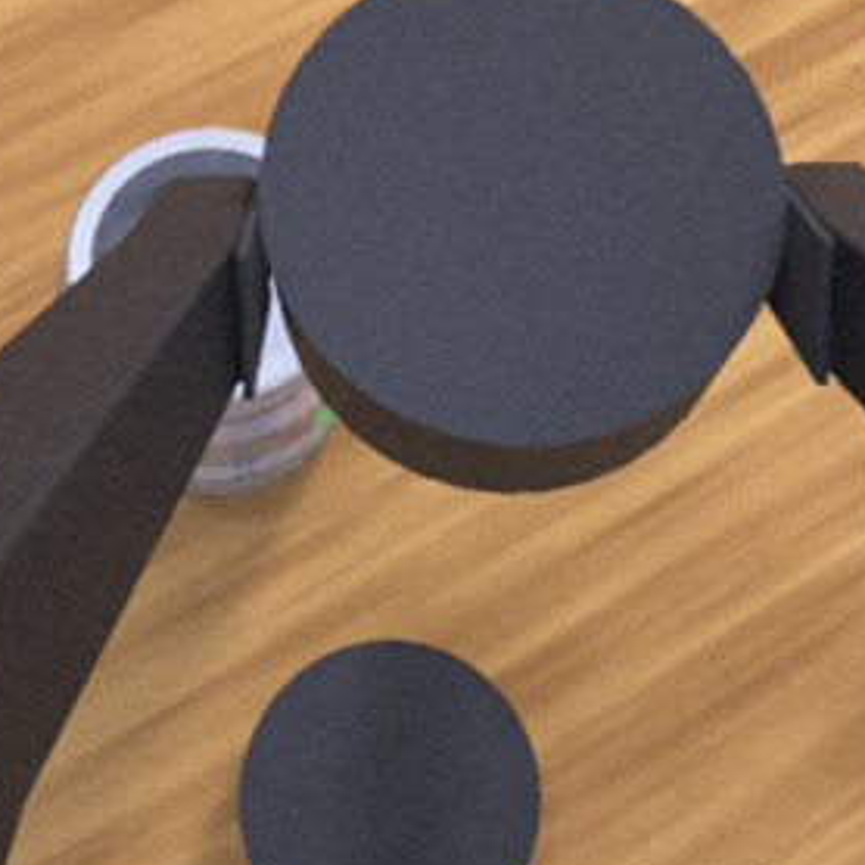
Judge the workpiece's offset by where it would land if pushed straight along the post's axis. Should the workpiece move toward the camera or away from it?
away

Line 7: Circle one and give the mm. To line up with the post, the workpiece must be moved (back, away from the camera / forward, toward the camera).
Back, away from the camera, 21.6 mm

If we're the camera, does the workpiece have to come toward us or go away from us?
away from us

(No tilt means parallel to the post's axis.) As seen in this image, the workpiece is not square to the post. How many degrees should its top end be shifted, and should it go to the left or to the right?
5 degrees, to the right

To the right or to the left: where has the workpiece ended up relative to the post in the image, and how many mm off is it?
To the right, 37.2 mm

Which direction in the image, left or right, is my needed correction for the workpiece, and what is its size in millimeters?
Left, 37.2 mm

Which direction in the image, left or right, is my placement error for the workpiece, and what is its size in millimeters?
Right, 37.2 mm
